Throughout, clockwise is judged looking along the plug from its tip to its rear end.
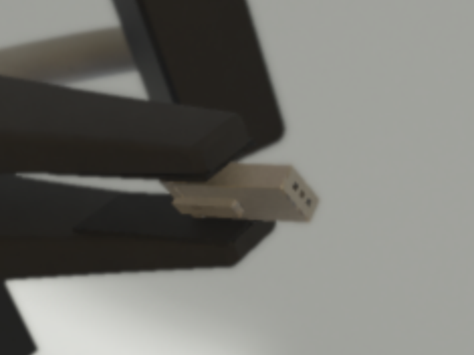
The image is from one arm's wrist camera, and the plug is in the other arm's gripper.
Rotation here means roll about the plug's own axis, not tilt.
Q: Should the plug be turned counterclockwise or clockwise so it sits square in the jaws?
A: clockwise
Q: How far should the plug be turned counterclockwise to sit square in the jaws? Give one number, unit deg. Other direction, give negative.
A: -26
